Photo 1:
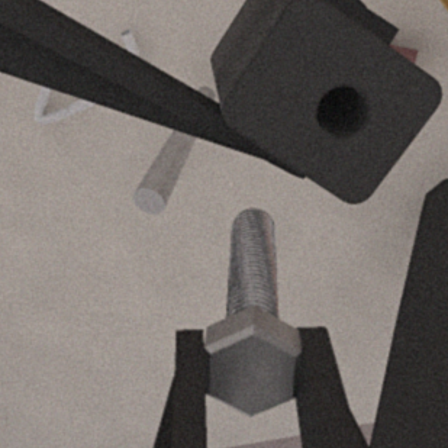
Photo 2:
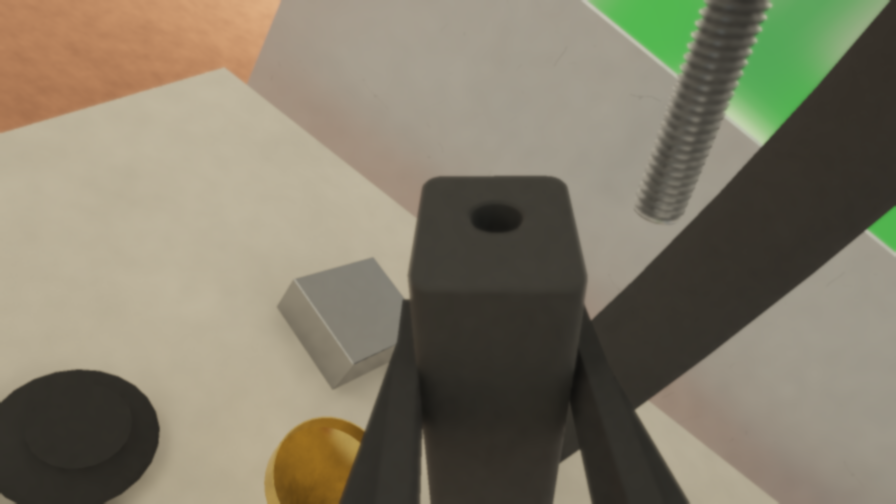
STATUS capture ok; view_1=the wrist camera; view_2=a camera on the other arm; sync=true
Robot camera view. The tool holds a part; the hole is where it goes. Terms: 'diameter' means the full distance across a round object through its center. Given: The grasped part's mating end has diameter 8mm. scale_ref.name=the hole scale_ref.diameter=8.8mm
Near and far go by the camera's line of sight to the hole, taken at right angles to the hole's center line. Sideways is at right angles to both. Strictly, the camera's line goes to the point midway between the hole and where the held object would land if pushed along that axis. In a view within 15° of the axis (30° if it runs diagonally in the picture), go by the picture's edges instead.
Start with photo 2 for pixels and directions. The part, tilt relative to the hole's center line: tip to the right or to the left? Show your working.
Tip at (656, 211)
30 mm back along its center line: (732, 15)
If it were straight, that would be at (701, 13)
The difference has a component of 30.9 px to the right
At about 8.44 px/mm, that's 30.9 / 8.44 = 3.7 mm
Its back end leans asin(3.7 / 30) = 7° that way, so its tip points to the left
=> Left
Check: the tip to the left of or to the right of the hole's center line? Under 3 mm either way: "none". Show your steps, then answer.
Tip at (656, 211), hole at (496, 215)
Gap along the axis ≈ 1.9 mm
Pushed straight in, it lands at (654, 221)
Its miss has a component of 157.4 px to the right
Scale that way ≈ 6.27 px/mm
Offset = 157.4 / 6.27 = 25.1 mm
=> Right
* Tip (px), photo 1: (253, 227)
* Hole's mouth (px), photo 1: (342, 112)
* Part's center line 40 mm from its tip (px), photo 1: (252, 339)
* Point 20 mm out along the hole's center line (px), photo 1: (365, 134)
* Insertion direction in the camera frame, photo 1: [0.02, -0.38, 0.93]
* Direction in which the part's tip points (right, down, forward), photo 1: [0.09, -0.47, 0.88]
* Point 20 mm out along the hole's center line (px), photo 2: (499, 100)
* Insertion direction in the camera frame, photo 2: [0.03, 0.79, 0.61]
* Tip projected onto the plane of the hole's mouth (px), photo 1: (252, 224)
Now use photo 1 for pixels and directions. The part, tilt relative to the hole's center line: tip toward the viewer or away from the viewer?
Toward
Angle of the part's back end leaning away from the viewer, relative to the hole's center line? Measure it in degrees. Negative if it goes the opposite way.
+3
